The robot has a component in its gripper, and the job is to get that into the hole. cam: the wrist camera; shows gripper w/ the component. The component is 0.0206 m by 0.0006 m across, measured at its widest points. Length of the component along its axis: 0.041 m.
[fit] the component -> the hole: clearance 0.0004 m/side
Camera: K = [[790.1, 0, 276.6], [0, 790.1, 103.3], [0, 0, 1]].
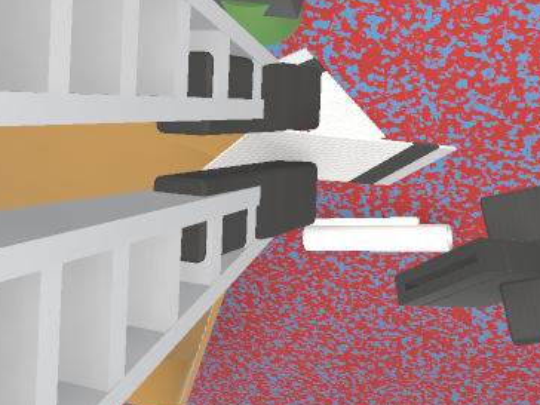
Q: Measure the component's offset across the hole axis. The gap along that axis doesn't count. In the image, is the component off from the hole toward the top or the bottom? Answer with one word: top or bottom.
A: top
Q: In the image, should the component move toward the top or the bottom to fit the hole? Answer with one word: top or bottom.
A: bottom
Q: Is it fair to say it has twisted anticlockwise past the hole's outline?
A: No
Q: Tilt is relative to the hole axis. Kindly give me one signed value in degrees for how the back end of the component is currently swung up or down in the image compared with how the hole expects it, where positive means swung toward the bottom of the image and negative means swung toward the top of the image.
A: +2.1°
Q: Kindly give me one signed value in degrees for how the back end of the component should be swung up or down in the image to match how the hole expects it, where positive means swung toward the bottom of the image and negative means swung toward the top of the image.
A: -2.1°
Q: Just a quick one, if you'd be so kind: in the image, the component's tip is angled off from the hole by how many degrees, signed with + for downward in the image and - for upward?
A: -2.1°
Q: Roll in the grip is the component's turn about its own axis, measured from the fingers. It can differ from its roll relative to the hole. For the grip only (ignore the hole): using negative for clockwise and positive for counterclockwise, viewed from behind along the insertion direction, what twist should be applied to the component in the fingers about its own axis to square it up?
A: -25.0°
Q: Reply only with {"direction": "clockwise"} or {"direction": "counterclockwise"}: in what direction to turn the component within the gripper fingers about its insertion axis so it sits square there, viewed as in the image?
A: {"direction": "clockwise"}
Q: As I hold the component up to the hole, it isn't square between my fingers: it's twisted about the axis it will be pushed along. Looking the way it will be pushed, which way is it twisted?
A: Counterclockwise
